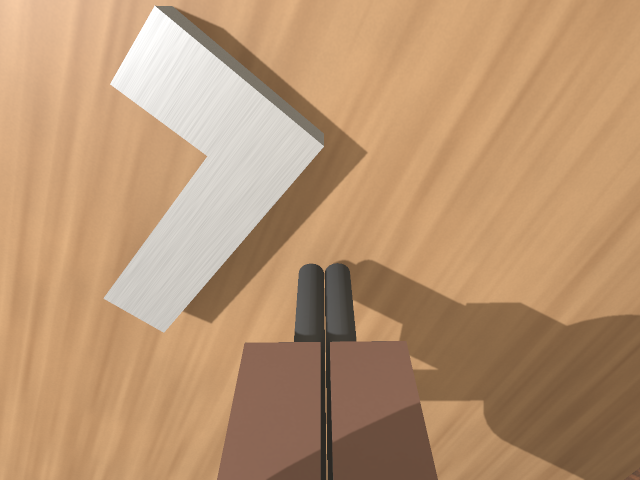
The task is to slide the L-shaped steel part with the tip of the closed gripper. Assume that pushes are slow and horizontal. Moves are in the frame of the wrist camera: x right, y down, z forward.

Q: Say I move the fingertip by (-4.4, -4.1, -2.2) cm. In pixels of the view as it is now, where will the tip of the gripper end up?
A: (165, 136)

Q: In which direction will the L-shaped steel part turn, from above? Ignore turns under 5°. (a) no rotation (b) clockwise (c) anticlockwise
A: c
